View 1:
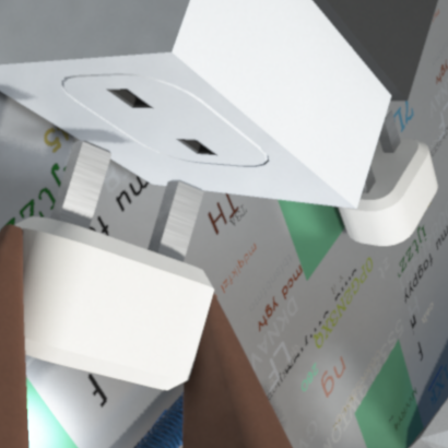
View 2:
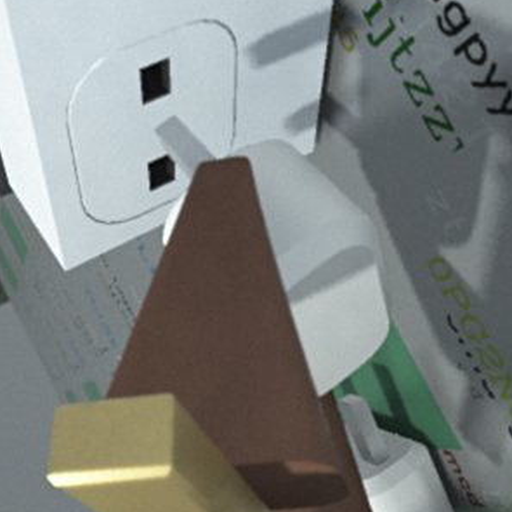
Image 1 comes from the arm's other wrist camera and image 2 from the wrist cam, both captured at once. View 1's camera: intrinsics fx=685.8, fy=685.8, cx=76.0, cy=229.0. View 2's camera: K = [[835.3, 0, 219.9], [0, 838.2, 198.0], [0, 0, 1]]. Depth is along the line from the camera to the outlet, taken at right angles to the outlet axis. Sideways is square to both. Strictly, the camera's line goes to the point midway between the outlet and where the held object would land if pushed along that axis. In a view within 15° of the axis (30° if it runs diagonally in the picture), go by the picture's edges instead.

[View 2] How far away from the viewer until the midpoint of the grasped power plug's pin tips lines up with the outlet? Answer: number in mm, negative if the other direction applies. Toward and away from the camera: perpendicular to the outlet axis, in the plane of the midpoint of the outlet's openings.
-2.0

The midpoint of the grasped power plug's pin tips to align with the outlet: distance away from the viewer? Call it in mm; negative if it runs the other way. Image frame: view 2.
-2.0

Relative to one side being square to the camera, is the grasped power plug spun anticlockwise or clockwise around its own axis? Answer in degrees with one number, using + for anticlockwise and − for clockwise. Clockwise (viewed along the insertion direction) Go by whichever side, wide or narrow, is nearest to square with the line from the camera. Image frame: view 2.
-9.8

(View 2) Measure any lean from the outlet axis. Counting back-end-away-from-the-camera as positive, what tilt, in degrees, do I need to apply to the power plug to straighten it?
3.3 degrees

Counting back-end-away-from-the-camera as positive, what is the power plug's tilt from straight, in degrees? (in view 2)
-3.3 degrees

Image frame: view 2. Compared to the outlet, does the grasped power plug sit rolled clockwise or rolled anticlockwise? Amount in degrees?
Anticlockwise, 16.3°

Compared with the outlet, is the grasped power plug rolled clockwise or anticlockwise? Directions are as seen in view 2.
Anticlockwise
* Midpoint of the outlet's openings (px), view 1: (165, 124)
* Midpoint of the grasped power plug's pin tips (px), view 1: (141, 165)
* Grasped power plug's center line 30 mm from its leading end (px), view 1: (96, 315)
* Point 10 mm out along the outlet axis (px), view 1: (148, 171)
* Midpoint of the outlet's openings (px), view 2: (158, 129)
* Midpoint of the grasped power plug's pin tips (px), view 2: (189, 171)
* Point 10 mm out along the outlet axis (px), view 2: (188, 164)
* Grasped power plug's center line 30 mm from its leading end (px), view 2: (292, 287)
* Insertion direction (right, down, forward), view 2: [-0.54, -0.64, 0.55]
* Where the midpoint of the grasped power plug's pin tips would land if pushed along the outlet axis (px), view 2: (160, 137)
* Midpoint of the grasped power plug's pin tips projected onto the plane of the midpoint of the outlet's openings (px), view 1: (157, 119)

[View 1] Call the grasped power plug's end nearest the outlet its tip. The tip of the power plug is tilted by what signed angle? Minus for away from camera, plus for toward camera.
+2.6°
